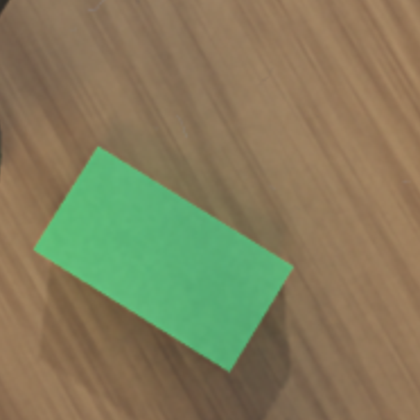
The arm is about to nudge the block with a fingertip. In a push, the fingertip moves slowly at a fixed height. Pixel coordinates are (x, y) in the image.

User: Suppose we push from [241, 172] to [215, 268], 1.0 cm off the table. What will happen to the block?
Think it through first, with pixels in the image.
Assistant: In the image, it goes mostly down.
The center of mass is at [165, 258].
The push's line passes right of the center of mass.
Pushing down, right of the center of mass, turns it clockwise.
Answer: It slides, and turns clockwise by about 30° (seen from above).
